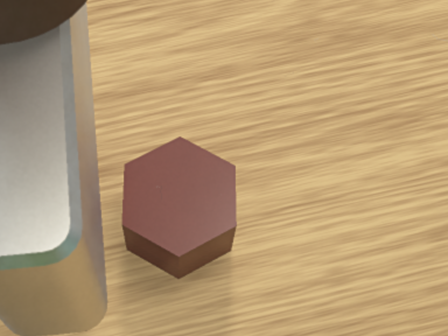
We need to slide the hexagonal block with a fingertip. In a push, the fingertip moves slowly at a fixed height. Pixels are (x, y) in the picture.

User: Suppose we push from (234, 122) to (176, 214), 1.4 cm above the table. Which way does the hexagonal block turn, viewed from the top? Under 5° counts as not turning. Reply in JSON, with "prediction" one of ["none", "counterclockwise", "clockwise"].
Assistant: {"prediction": "none"}
